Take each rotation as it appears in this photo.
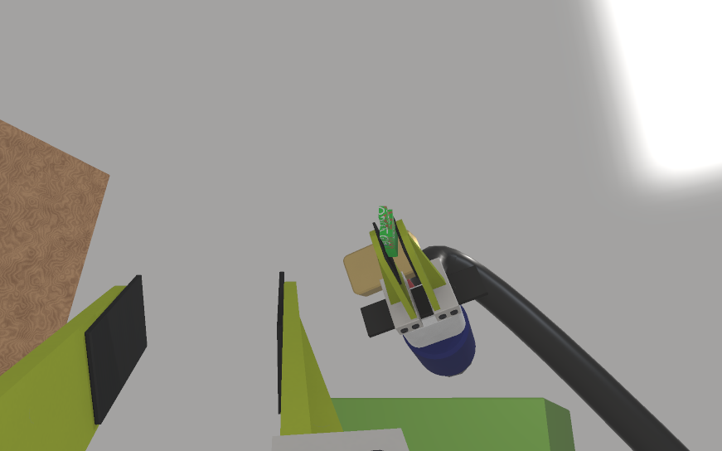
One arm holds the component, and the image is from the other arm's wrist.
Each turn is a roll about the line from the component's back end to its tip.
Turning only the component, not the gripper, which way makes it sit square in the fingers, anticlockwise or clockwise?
anticlockwise
